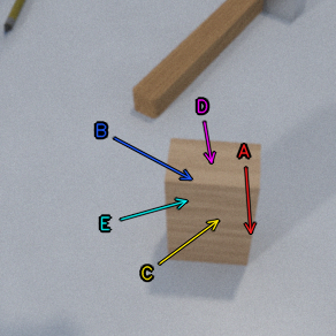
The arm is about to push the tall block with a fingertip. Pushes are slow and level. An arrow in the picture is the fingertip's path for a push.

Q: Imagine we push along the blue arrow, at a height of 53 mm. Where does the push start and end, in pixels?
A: From [114, 138] to [190, 178]

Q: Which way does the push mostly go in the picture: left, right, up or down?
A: right

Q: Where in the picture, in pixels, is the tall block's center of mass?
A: [211, 205]

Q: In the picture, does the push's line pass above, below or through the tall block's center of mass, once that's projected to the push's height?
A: Through it

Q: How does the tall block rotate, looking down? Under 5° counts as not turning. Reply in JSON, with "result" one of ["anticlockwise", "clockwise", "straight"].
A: {"result": "straight"}
